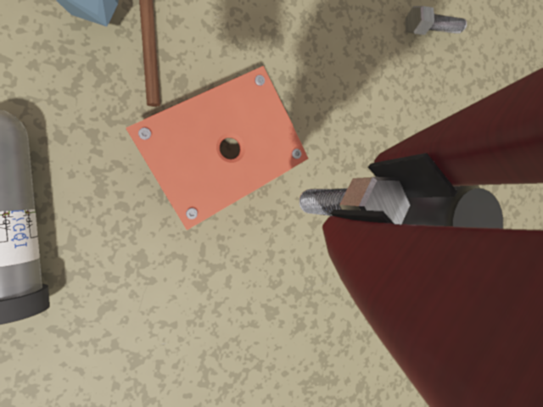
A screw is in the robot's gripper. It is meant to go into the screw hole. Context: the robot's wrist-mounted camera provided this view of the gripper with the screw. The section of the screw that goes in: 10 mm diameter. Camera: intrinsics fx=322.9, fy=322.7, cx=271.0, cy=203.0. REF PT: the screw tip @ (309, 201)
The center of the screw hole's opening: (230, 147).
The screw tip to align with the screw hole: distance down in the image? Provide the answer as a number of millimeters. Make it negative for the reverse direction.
-29.9
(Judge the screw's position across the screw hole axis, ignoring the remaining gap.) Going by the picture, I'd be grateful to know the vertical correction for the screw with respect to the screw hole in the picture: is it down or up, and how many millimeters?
Up, 29.9 mm
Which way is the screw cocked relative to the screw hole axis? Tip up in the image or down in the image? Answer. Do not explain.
Up
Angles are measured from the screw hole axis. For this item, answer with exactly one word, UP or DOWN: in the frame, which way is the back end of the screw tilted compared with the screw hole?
DOWN
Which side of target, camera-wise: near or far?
Far.
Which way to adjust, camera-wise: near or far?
Near.
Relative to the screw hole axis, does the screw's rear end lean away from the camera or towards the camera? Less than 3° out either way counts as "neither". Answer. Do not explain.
neither
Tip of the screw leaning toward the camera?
Yes
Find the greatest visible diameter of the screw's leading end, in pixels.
24
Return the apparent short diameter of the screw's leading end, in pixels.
21
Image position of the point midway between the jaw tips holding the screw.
(364, 203)
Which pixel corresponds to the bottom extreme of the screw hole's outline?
(233, 159)
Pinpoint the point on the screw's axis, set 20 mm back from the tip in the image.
(338, 202)
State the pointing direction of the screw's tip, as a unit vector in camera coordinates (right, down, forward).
[-0.39, -0.04, 0.92]
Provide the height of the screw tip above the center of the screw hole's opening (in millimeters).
36.0
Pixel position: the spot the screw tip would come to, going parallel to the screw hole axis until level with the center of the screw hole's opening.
(275, 200)
